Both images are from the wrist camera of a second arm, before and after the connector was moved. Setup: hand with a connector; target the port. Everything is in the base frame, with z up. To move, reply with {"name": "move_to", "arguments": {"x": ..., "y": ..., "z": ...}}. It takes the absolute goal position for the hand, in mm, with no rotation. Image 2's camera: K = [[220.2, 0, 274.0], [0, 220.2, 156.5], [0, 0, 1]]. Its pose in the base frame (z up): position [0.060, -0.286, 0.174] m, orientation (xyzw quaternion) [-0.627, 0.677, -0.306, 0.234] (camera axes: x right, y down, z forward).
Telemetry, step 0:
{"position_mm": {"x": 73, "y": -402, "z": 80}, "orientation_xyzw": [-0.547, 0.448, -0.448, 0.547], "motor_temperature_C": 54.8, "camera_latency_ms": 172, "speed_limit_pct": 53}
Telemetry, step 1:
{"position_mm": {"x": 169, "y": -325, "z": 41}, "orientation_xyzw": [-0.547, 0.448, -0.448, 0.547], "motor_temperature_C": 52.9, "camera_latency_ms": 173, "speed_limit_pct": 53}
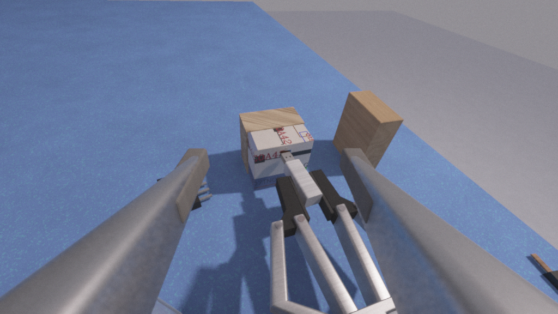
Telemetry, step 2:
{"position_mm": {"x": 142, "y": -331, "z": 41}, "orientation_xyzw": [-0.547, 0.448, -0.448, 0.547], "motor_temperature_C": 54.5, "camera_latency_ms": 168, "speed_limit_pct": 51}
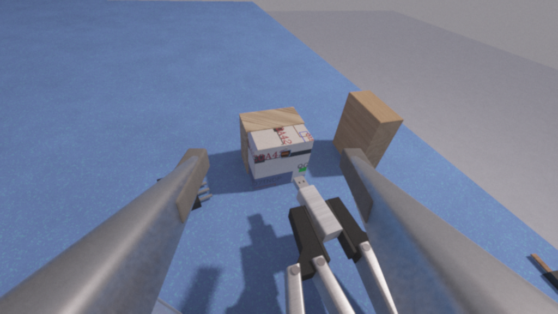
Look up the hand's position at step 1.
{"x": 169, "y": -325, "z": 41}
